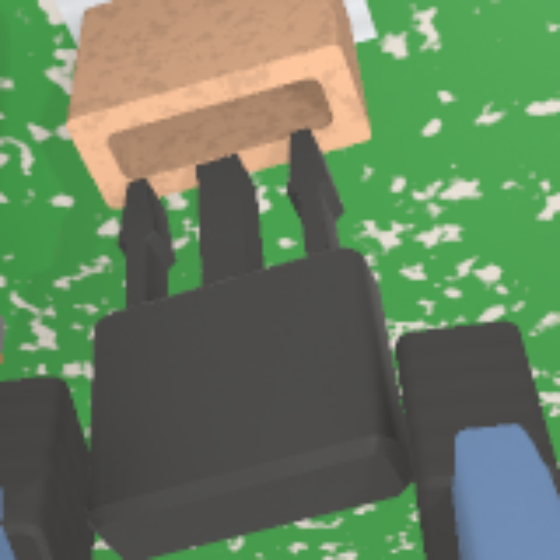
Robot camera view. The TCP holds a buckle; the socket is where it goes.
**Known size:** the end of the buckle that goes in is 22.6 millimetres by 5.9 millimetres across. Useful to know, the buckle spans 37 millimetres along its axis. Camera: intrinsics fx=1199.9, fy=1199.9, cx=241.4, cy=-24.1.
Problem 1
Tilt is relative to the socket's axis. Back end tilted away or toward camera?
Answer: away
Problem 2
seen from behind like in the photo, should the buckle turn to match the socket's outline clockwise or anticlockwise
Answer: clockwise
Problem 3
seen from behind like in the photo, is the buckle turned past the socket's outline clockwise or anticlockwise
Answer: anticlockwise
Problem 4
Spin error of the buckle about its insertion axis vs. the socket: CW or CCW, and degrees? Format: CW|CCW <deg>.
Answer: CCW 2
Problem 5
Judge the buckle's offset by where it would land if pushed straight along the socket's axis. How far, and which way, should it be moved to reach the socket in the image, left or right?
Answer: 0.6 mm left
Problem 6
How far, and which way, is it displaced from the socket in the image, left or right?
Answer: 0.6 mm right
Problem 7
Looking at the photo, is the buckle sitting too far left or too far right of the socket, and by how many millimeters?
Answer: Too far right, 0.6 mm
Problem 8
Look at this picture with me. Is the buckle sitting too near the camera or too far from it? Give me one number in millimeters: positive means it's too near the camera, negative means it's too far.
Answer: -3.8 mm
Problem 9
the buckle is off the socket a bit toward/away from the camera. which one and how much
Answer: away, 3.8 mm
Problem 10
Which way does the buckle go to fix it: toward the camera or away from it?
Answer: Toward the camera, 3.8 mm.
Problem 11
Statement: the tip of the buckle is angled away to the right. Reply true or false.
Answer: false
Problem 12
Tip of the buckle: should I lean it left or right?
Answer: Right.
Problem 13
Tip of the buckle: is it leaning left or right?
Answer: Left.
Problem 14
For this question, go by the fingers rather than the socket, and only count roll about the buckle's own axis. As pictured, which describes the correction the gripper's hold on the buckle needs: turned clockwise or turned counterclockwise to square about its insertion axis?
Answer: It needs to be turned clockwise.
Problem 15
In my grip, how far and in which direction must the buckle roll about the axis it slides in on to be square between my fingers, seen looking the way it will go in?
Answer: 11° clockwise
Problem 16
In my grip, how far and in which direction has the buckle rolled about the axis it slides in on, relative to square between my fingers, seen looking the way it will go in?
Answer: 11° counterclockwise
